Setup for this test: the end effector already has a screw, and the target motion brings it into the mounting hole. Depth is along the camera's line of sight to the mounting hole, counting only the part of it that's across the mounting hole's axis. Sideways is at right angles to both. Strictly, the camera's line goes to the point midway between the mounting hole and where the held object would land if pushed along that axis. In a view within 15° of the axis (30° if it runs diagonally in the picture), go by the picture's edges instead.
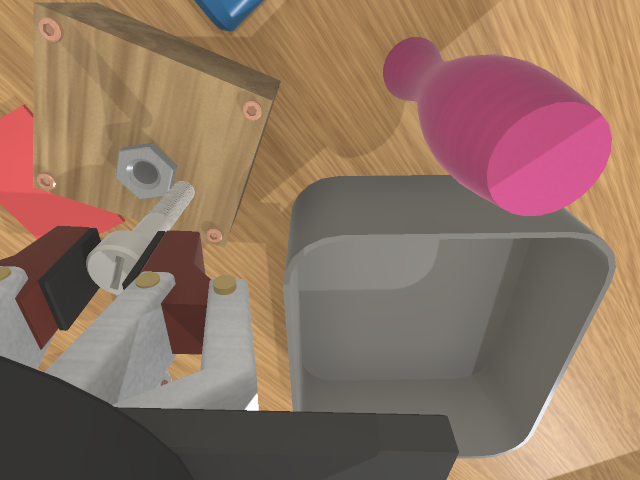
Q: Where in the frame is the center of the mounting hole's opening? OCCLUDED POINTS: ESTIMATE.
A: (143, 174)

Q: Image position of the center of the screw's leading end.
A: (184, 190)

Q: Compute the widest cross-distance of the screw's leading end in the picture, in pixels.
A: 23 px

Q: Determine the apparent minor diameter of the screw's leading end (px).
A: 18 px

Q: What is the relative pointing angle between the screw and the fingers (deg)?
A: 2 degrees

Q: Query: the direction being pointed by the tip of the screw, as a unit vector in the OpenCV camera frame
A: [0.01, -0.51, 0.86]

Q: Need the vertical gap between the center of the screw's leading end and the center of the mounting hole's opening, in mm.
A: 8.1 mm

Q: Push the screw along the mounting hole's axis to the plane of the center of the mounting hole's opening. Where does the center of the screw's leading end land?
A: (190, 181)

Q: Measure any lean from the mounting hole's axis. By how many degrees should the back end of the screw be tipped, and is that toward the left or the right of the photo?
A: 2°, toward the right.

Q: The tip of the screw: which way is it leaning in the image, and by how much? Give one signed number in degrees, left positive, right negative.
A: -2°

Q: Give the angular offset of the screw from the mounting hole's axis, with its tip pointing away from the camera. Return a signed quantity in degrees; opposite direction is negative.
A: 1

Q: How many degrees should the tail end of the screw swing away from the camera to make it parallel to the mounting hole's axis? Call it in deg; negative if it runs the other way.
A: 1
